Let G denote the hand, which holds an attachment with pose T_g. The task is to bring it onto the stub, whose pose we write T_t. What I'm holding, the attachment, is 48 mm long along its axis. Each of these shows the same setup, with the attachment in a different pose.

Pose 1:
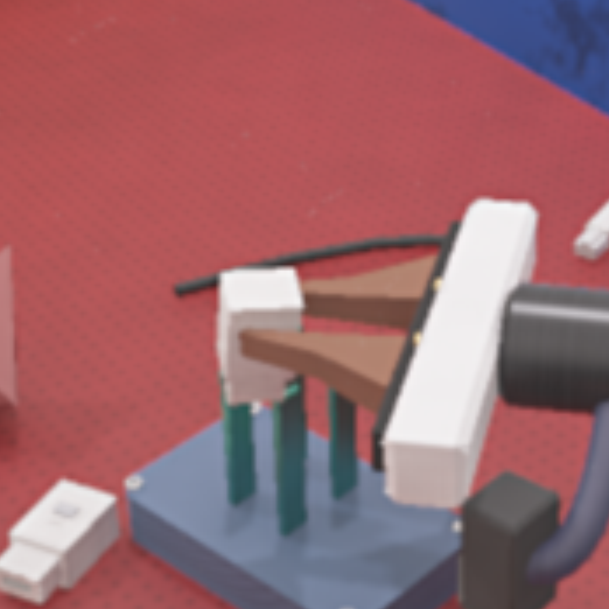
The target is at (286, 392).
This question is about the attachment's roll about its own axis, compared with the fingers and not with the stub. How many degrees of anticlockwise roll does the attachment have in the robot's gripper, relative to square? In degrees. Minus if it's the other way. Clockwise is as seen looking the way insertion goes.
+25
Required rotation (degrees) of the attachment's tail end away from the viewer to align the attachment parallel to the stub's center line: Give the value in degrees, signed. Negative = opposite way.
+7
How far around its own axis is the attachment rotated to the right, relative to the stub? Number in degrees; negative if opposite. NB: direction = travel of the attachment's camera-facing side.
-36
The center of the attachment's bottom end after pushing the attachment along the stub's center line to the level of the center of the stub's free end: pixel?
(254, 399)

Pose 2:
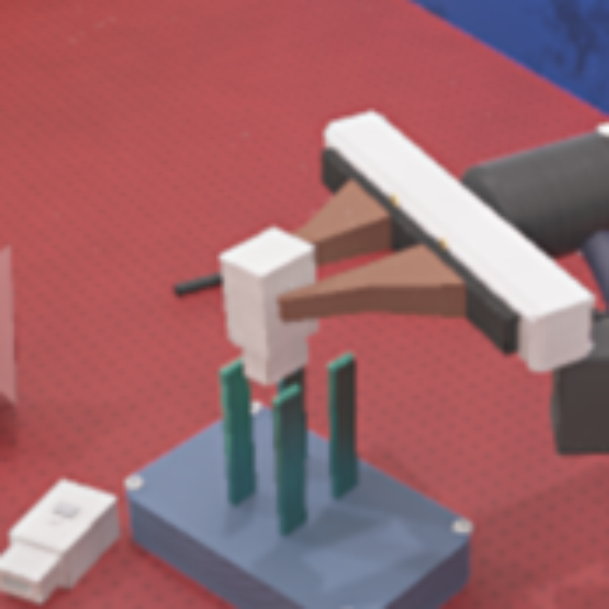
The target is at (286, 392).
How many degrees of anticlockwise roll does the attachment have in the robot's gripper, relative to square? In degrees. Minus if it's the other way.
+17
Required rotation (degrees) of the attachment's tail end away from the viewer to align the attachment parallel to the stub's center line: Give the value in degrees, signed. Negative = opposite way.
-2
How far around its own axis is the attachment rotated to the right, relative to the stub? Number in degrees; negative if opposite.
-1
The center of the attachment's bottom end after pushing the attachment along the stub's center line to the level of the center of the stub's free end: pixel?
(278, 398)

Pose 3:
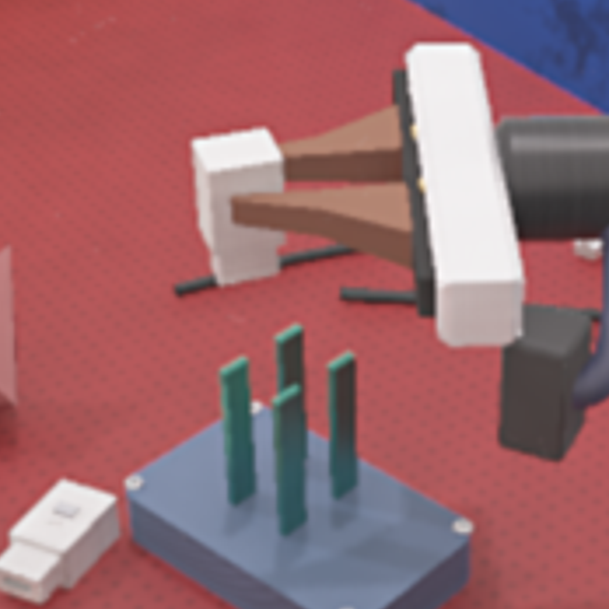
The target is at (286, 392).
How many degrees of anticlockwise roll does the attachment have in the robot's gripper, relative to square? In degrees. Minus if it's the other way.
+16
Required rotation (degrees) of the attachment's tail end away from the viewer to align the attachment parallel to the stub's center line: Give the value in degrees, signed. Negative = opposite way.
+2
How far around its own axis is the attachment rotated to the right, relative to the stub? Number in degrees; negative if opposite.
-29
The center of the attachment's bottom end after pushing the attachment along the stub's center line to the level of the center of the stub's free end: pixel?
(252, 394)

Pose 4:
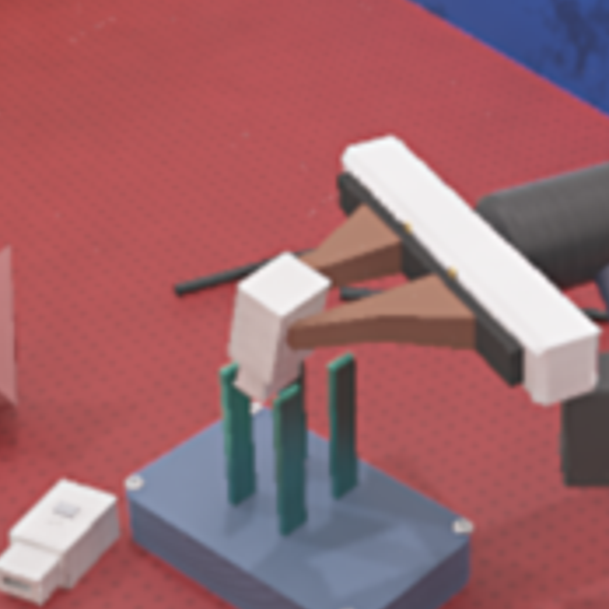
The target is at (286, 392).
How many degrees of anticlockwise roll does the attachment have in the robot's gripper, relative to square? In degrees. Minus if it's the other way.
+25
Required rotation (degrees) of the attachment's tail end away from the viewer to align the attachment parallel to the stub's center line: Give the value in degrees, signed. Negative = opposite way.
+10
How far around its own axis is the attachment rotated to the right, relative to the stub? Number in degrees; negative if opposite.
+4
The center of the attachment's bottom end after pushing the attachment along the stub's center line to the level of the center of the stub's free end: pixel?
(268, 395)

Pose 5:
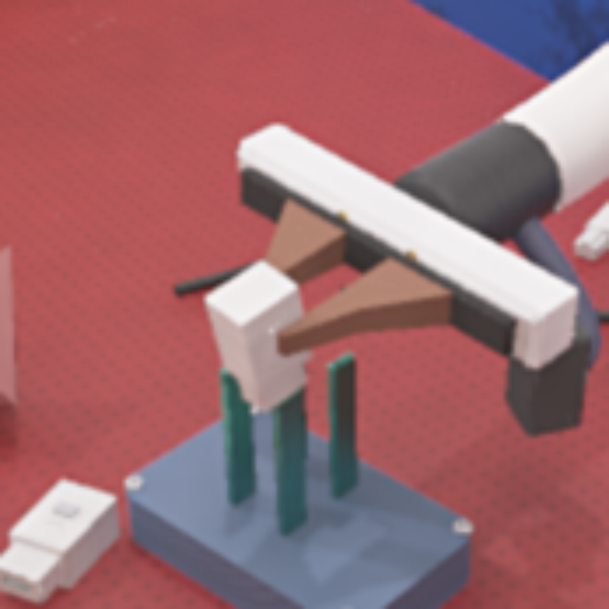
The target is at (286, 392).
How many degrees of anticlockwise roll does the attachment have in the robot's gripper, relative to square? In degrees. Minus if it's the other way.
-6
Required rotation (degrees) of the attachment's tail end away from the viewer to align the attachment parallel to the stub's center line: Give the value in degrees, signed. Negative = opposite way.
+9
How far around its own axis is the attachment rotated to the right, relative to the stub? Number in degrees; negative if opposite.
-7
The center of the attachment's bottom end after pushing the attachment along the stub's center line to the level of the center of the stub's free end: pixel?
(276, 398)

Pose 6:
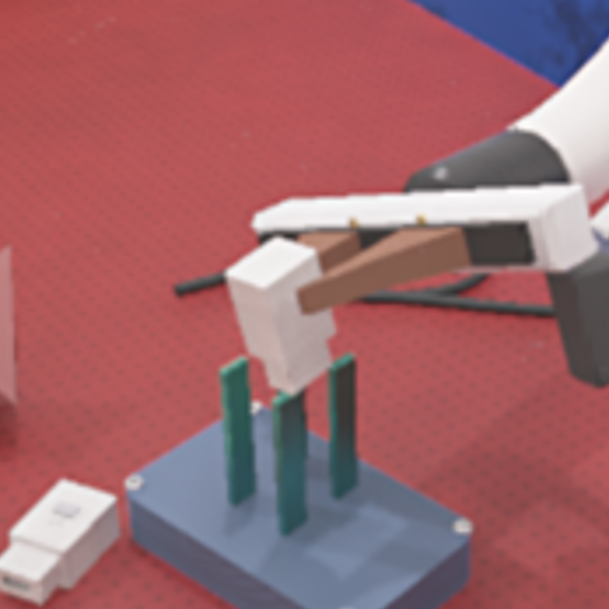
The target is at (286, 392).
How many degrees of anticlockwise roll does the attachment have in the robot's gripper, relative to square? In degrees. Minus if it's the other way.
-7
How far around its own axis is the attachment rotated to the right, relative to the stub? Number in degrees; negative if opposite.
-1
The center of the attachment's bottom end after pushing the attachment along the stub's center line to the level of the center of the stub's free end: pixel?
(302, 402)

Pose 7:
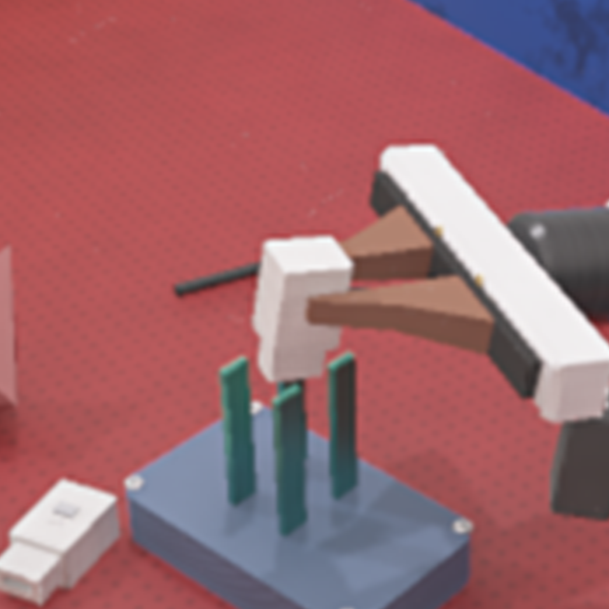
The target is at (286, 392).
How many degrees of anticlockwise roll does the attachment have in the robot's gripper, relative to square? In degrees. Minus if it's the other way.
0
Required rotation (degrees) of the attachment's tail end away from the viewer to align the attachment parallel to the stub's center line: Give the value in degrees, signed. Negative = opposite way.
-2
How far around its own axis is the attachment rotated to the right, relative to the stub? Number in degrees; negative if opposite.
-24
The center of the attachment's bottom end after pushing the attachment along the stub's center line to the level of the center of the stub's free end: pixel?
(291, 399)

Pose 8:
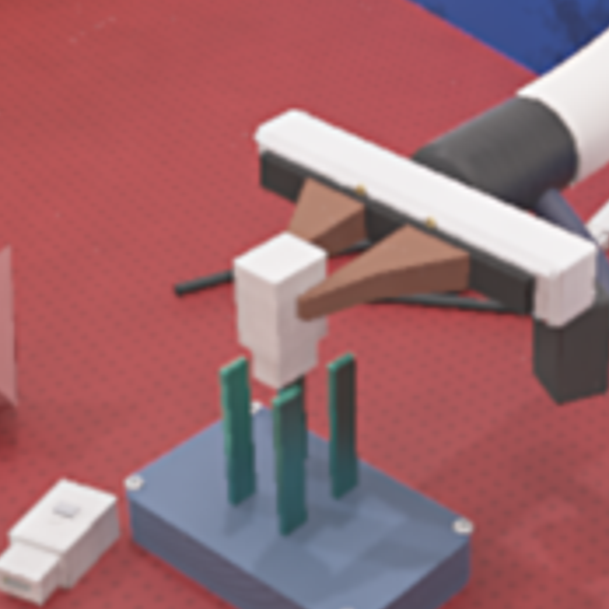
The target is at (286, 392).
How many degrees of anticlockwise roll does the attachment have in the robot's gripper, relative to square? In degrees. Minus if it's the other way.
0
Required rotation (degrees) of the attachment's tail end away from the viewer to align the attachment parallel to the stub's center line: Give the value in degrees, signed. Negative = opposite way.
0
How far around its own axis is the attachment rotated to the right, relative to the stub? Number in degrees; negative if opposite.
0
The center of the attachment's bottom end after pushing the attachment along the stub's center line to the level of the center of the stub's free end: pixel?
(286, 392)
